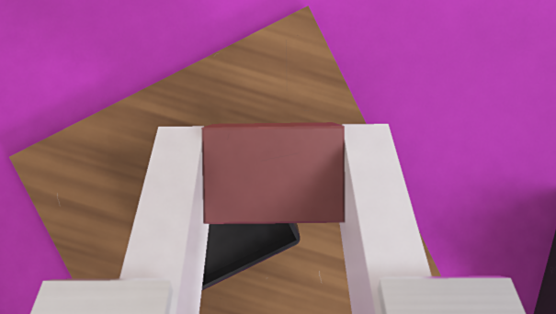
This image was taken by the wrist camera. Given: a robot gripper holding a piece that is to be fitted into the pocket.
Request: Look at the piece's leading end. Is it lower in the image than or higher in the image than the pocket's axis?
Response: higher
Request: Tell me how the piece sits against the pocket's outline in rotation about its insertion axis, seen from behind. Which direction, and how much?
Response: Clockwise, 26 degrees
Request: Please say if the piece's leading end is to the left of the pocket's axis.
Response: no
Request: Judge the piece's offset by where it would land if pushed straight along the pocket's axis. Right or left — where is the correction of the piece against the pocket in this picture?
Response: Left
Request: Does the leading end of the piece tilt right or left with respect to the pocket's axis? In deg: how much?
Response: 0°
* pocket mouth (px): (221, 227)
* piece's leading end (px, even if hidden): (273, 163)
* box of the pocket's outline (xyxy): [145, 159, 296, 294]
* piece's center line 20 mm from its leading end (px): (273, 174)
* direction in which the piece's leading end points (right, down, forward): [0.02, -0.05, 1.00]
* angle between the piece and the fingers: 38°
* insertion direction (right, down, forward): [0.02, -0.05, 1.00]
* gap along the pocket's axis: 0.008 m
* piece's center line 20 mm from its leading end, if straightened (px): (273, 174)
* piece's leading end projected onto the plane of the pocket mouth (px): (273, 159)
